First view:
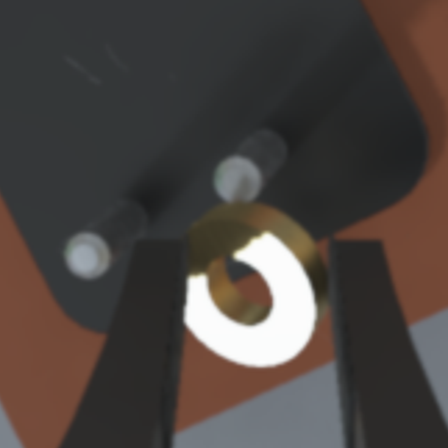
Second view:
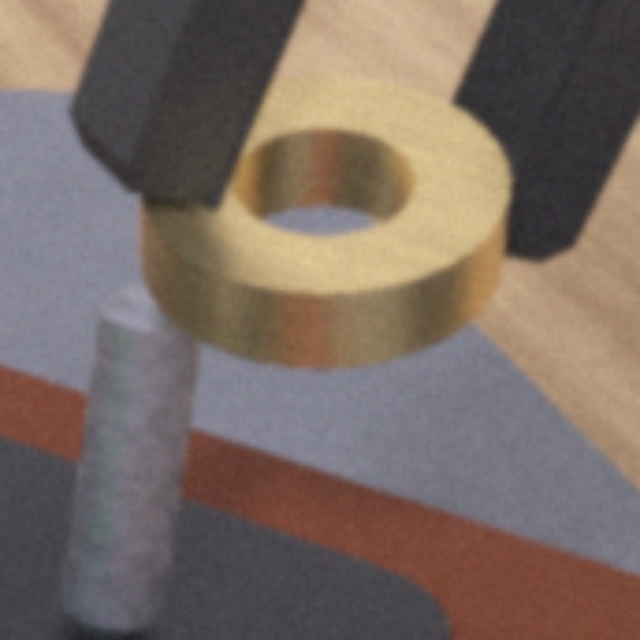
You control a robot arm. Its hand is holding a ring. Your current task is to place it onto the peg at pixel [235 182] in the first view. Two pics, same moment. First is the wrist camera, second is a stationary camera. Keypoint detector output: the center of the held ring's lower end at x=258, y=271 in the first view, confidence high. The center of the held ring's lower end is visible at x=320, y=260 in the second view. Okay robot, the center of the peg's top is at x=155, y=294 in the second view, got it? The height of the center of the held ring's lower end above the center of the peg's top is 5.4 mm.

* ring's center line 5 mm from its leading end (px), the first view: x=241, y=290
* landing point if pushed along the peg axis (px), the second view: x=306, y=348

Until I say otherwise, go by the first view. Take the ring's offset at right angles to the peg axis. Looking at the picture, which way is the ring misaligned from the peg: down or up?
Down

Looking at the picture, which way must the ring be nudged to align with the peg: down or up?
Up
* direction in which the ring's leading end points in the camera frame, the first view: [0.45, -0.29, 0.85]
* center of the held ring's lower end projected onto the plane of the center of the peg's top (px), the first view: x=266, y=259
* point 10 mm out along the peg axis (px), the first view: x=218, y=200

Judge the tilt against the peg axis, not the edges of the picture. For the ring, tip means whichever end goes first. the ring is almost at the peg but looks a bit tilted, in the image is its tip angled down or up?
its tip is angled up.

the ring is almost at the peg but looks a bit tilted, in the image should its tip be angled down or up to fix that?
its tip should be angled down.
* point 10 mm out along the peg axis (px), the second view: x=177, y=133

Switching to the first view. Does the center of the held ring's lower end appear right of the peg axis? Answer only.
yes

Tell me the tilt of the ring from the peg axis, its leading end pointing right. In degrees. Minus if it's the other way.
15.4
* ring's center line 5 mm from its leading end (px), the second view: x=323, y=189

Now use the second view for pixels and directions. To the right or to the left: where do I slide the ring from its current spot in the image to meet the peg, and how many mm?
To the left, 9.3 mm

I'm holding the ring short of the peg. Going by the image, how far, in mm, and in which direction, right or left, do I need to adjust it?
9.3 mm, left

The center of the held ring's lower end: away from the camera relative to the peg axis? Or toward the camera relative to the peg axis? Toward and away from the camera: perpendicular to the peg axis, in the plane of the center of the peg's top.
toward

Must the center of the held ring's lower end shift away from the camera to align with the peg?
yes

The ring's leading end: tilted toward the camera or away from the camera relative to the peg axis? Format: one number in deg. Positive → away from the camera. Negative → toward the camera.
19.8
